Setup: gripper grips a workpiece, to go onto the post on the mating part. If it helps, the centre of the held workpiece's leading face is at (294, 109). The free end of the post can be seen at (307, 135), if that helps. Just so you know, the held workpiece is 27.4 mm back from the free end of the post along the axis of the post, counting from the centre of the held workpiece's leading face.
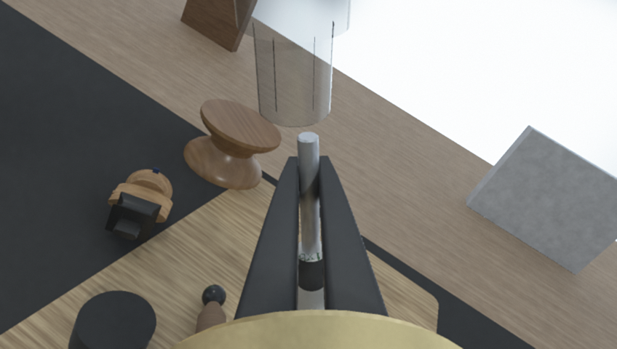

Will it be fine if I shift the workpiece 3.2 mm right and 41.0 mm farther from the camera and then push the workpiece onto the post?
No. Swing the workpiece's back end 6° farther from the camera, pivoting on its leading end. Then make that move, and push it straight on.
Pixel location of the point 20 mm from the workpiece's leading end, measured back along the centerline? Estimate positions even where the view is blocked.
(293, 13)
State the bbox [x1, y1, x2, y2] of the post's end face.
[298, 131, 316, 140]
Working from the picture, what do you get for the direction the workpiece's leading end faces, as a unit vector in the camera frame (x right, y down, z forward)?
[-0.02, 0.79, 0.62]
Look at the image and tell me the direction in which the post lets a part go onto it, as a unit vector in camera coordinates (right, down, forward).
[0.02, 0.84, 0.54]
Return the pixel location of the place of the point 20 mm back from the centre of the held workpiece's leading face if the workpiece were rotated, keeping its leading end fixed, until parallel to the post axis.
(290, 10)
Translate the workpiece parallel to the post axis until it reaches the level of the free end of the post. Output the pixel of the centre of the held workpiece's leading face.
(299, 210)
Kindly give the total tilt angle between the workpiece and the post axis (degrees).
6°
